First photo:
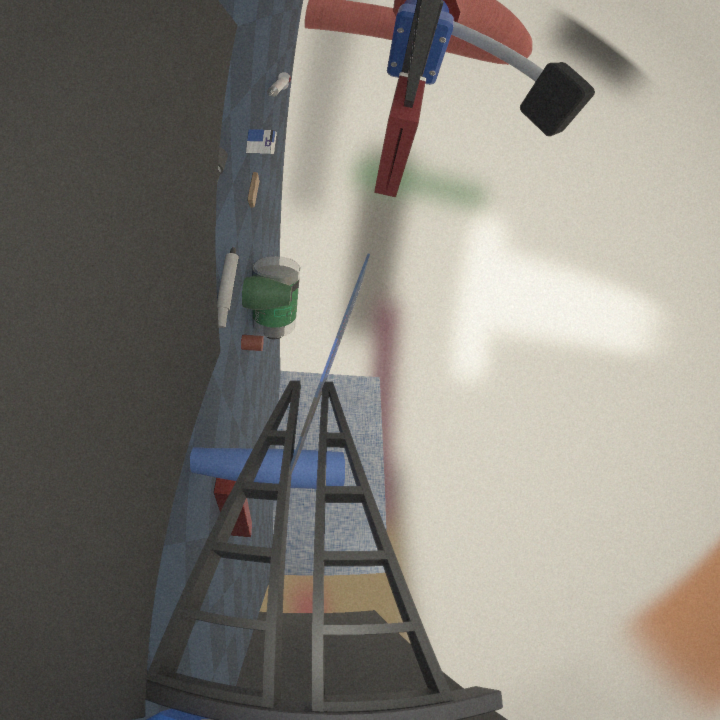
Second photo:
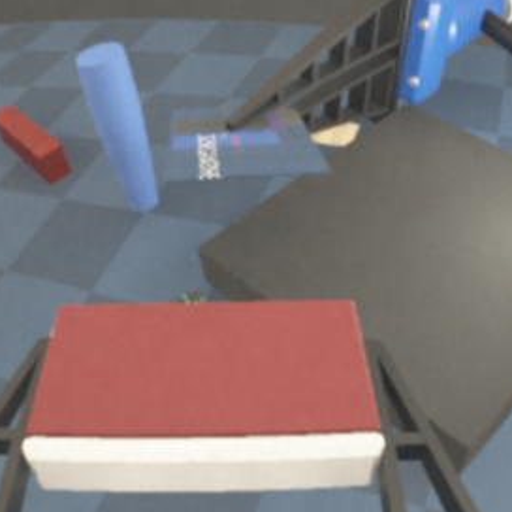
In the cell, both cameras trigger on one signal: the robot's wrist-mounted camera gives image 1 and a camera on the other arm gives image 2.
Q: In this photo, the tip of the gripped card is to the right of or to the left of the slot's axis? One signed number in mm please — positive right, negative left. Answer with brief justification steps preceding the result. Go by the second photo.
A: Tip at (248,176), slot at (206,325)
Gap along the axis ≈ 71.3 mm
Pushed straight in, it lands at (255,333)
Its miss has a component of 49.7 px right
Scale that way ≈ 4.34 px/mm
Offset = 49.7 / 4.34 = 11.5 mm
Answer: 11.5
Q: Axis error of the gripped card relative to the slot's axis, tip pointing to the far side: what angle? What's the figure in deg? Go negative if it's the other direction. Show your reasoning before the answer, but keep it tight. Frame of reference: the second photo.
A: Tip at (248,176)
50 mm back along its center line: (237,130)
If it were straight, that would be at (246,112)
The difference has a component of 17.4 px to the far side
At about 2.29 px/mm, that's 17.4 / 2.29 = 7.6 mm
Its back end leans asin(7.6 / 50) = 9° that way, so its tip points to the near side
Answer: -9
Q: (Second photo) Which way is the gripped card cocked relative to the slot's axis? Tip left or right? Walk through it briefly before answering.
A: Tip at (248,176)
50 mm back along its center line: (237,130)
If it were straight, that would be at (246,112)
The difference has a component of 7.9 px left
At about 2.55 px/mm, that's 7.9 / 2.55 = 3.1 mm
Its back end leans asin(3.1 / 50) = 4° that way, so its tip points right
Answer: Right
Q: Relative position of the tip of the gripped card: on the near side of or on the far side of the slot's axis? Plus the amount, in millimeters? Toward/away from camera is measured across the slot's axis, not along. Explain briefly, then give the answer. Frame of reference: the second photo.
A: The second photo: tip at (248,176), slot at (206,325)
The first photo: tip at (363,274), slot at (393,162)
Let g be the gap along the axis, d the offset away from the second photo's camera, and s the offset to the right in the second photo
s ≈ 11.4 mm
In the second photo it looks 47.9 mm out along the axis: 0.69 g - 0.72 d + 0.04 s = 47.9
In the first photo it looks -2.7 mm across the axis (right is positive): -1.0 d = -2.7
Solving: g = 71.6 mm, d = 2.7 mm
Answer: 2.7 mm to the far side
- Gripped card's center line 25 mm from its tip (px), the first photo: (342,330)
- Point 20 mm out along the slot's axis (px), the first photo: (387,191)
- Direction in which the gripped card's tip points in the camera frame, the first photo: [0.34, -0.94, 0.03]
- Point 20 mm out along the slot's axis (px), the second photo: (208,270)
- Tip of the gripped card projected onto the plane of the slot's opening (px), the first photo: (390,147)
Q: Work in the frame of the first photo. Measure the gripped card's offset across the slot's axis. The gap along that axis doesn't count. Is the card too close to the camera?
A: Yes.
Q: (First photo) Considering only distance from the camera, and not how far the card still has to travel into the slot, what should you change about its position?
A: Move it farther from the camera
